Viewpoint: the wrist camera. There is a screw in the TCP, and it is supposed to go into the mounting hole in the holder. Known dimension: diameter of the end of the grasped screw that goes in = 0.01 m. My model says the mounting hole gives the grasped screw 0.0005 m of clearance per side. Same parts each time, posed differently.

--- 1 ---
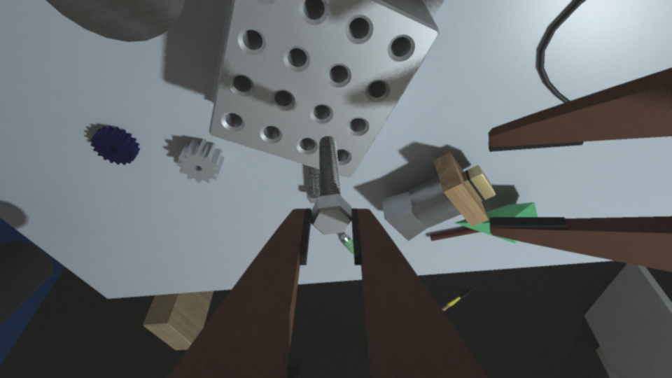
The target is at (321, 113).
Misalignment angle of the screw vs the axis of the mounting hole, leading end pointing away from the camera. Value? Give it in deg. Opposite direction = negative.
+7
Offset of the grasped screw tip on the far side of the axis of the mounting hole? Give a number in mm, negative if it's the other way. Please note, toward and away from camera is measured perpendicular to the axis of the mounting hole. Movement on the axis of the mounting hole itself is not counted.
0
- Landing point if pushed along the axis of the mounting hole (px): (328, 114)
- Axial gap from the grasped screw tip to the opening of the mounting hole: 29 mm

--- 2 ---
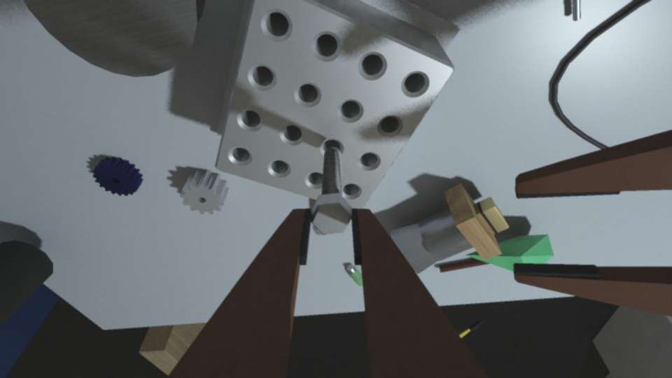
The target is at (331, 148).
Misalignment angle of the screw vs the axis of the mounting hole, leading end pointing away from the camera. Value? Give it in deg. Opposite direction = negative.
+12
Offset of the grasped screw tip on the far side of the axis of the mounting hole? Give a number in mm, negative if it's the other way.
-3
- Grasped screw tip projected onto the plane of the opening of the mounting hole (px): (332, 145)
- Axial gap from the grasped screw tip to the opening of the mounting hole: 10 mm

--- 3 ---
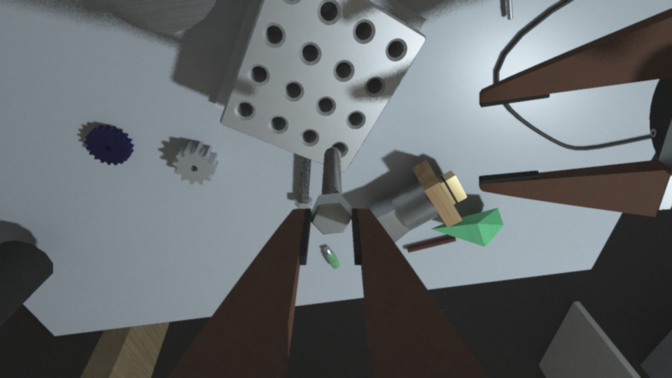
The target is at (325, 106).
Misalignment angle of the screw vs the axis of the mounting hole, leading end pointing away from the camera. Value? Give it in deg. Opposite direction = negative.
+6
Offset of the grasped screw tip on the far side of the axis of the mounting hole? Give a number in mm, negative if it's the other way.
+6
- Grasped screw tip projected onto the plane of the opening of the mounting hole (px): (325, 113)
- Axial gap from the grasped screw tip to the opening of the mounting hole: 62 mm

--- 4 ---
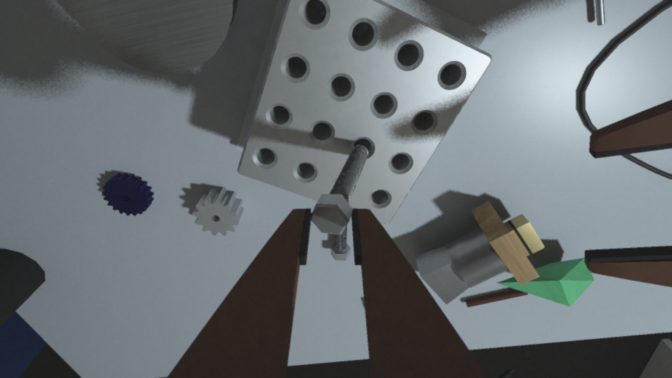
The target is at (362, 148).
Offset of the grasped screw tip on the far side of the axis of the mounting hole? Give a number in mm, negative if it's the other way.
+1
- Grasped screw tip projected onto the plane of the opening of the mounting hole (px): (359, 150)
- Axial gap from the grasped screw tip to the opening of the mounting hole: 3 mm

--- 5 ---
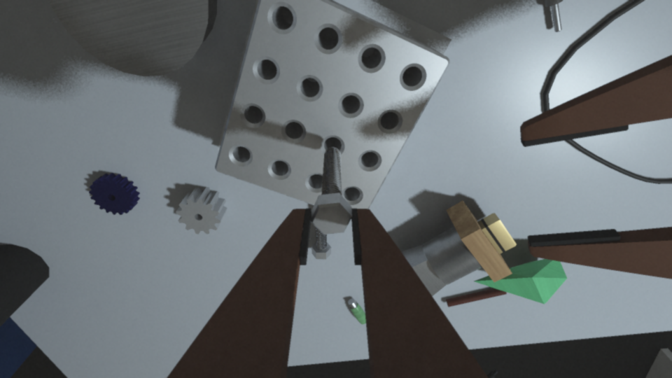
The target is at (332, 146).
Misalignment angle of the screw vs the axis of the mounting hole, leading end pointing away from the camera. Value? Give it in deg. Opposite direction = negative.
0
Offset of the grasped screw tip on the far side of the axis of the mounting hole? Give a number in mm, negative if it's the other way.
0
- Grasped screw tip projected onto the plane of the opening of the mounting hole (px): (332, 146)
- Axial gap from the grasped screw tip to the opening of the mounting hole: 12 mm

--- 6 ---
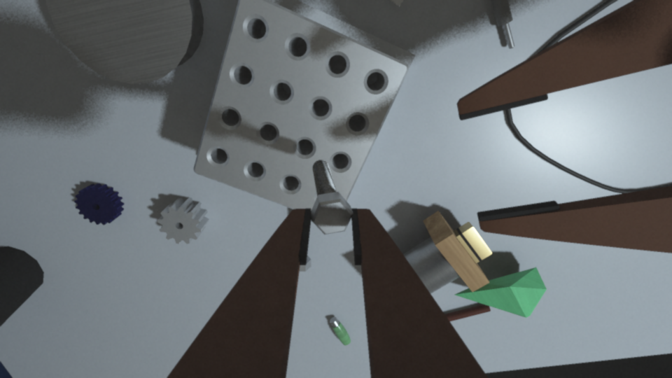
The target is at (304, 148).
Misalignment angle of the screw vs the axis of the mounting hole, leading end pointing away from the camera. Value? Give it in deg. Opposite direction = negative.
+2
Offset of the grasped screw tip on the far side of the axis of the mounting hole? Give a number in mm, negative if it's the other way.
+2
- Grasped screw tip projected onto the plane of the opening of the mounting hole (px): (322, 155)
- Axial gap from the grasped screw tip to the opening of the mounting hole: 24 mm
